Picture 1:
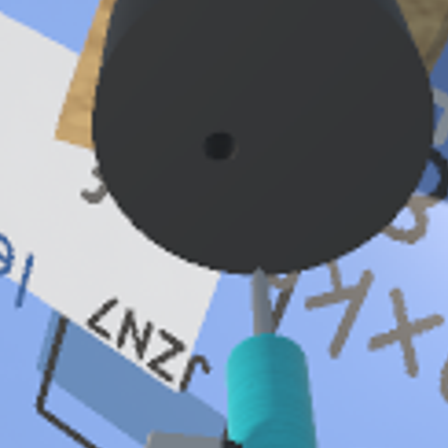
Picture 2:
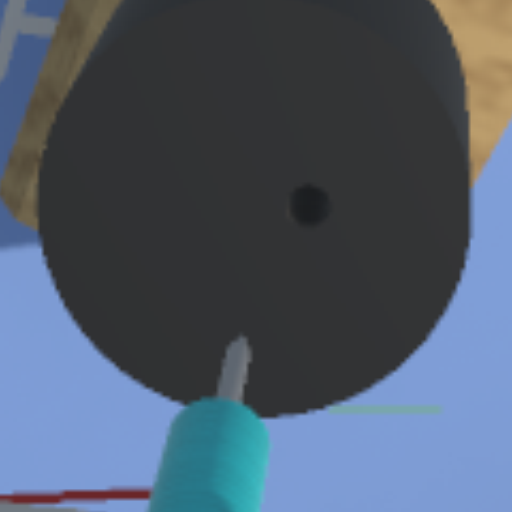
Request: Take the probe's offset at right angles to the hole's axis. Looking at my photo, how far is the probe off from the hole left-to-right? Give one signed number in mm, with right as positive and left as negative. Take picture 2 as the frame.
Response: -4.4 mm
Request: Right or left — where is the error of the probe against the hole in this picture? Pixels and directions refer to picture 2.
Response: Left
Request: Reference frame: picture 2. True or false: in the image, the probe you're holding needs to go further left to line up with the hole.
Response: False
